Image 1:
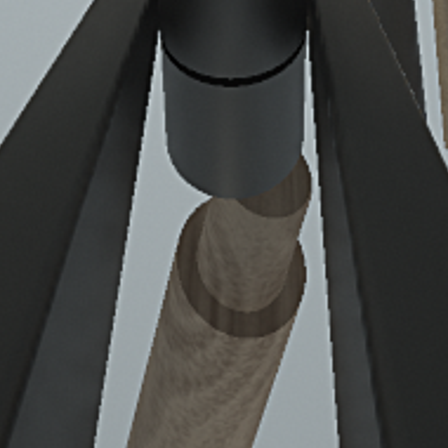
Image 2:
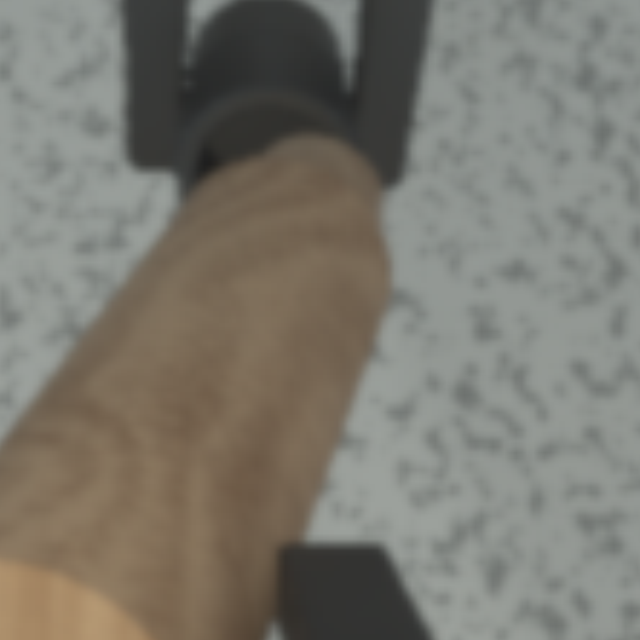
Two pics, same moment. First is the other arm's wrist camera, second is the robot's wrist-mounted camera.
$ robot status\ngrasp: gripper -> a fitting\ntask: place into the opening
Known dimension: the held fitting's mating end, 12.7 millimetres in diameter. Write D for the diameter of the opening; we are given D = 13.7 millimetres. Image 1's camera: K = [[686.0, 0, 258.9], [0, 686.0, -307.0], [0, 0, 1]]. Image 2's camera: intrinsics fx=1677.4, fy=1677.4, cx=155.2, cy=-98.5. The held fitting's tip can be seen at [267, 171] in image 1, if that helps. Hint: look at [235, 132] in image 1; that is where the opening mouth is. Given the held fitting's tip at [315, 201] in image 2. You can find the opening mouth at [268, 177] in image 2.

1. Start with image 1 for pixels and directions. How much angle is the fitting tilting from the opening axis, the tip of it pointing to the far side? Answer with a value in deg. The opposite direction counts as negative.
1
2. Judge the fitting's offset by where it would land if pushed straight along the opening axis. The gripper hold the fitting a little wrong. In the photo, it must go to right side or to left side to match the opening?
Left side
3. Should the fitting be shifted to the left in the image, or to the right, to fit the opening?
It should be shifted to the left.
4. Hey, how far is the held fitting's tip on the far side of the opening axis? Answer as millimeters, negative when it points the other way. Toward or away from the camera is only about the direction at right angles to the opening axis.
-1
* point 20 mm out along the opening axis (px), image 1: [236, 238]
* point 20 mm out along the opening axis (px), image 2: [269, 264]
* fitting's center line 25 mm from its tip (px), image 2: [257, 307]
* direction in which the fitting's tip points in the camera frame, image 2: [0.27, -0.16, 0.95]
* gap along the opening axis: 6 mm
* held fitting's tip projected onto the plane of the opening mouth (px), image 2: [313, 175]
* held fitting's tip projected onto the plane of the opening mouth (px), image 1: [267, 136]
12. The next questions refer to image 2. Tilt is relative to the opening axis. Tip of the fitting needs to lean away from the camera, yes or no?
No
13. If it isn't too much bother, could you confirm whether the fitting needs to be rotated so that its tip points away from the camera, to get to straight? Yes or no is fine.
No
